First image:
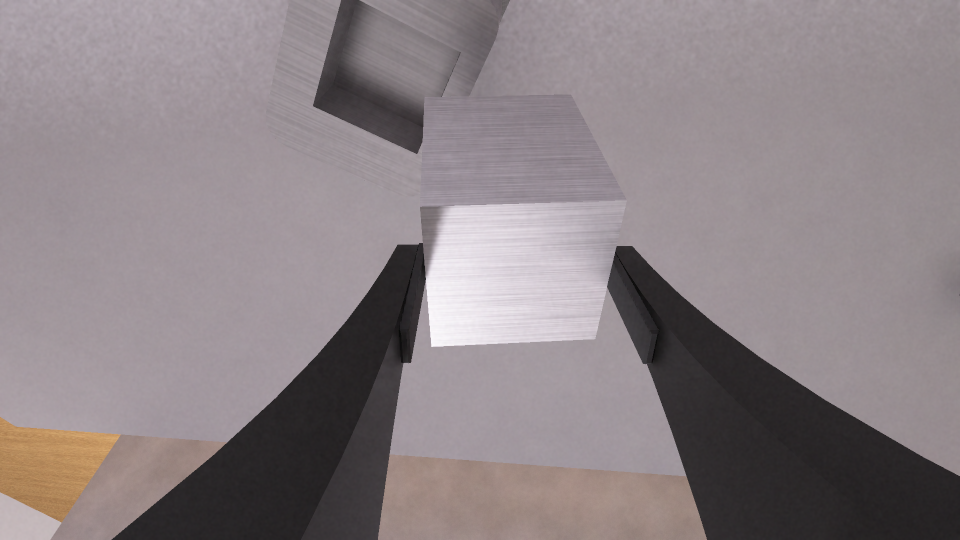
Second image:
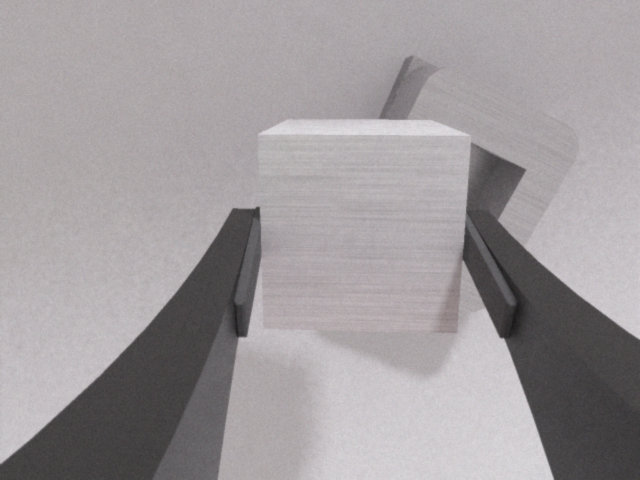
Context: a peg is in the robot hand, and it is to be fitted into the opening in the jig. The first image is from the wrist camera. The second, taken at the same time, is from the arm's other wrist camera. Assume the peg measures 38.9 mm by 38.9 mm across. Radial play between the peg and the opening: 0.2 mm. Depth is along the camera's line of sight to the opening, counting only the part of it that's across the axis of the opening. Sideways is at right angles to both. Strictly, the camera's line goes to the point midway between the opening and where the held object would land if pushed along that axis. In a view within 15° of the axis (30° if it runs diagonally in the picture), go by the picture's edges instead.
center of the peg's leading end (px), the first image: x=496, y=161
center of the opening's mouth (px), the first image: x=383, y=80
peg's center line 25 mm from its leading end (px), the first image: x=505, y=210
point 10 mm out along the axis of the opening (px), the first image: x=376, y=90
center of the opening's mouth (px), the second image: x=452, y=197
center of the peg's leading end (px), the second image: x=357, y=189
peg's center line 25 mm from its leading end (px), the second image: x=359, y=208
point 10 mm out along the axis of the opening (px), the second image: x=462, y=204
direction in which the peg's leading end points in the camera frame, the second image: [0.05, -0.26, 0.97]
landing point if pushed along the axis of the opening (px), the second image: x=342, y=166
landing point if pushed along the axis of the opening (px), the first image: x=501, y=117
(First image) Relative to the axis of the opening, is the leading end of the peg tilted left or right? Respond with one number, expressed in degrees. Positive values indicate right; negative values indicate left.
-8.5
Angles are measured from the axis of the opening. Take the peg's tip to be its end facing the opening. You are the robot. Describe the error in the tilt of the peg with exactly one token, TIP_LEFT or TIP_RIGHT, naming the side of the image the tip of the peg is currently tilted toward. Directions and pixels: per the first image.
TIP_LEFT
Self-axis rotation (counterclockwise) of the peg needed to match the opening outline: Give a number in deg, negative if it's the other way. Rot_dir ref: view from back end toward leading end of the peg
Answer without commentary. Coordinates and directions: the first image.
-24.9
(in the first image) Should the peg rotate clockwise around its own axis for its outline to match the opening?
yes
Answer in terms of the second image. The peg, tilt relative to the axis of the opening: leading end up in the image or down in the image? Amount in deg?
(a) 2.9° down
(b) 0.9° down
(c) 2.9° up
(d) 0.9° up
a
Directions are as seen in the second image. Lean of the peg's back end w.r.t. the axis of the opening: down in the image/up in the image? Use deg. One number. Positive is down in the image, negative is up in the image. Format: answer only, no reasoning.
-2.9
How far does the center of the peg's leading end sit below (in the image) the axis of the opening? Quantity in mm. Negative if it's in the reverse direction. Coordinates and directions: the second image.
-11.5
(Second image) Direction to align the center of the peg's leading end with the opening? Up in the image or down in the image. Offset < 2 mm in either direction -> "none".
down
